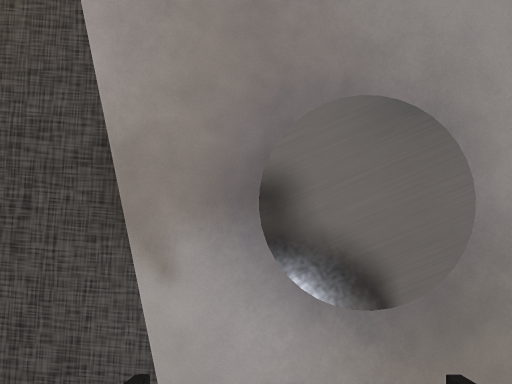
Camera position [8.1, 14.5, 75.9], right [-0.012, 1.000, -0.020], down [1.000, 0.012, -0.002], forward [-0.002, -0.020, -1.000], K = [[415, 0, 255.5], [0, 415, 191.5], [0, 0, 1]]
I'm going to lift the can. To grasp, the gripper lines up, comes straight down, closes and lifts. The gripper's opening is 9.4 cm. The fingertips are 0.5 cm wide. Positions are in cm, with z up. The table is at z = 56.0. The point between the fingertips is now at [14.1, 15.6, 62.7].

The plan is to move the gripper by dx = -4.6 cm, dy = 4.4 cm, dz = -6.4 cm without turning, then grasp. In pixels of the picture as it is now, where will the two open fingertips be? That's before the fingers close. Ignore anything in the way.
[281, 224] and [482, 223]

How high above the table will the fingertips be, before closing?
0.3 cm

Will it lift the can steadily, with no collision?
No.

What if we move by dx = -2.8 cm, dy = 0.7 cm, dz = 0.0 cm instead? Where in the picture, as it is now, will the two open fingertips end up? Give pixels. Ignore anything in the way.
[173, 296] and [469, 295]

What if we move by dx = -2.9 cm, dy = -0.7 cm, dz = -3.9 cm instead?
[160, 268] and [389, 267]
